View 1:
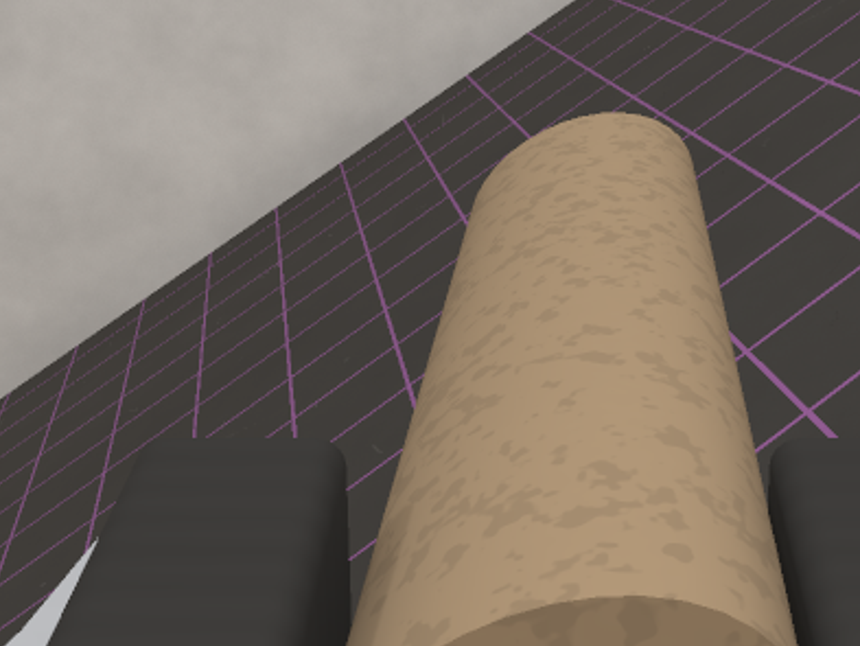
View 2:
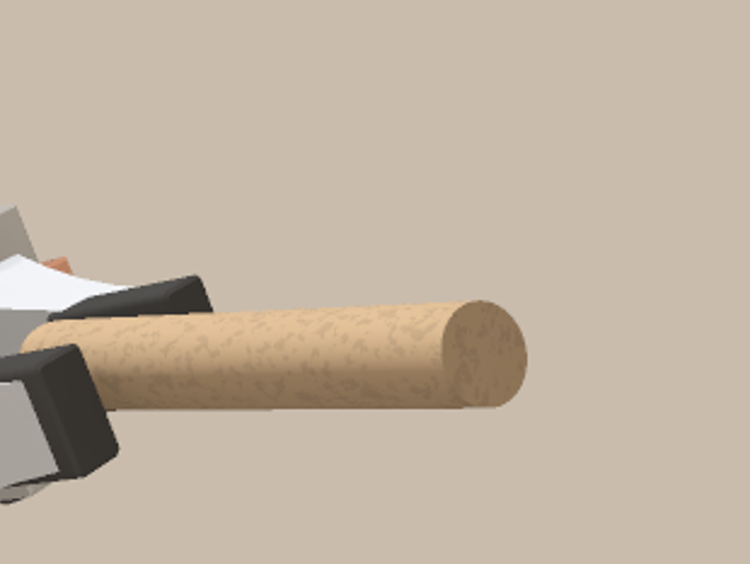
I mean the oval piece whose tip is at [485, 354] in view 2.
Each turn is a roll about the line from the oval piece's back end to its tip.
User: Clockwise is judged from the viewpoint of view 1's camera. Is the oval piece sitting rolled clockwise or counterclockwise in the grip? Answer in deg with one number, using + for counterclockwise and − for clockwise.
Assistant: 27.7
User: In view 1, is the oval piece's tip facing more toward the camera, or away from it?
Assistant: Away
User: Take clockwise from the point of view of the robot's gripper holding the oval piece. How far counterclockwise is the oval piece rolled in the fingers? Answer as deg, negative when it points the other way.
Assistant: 27.7
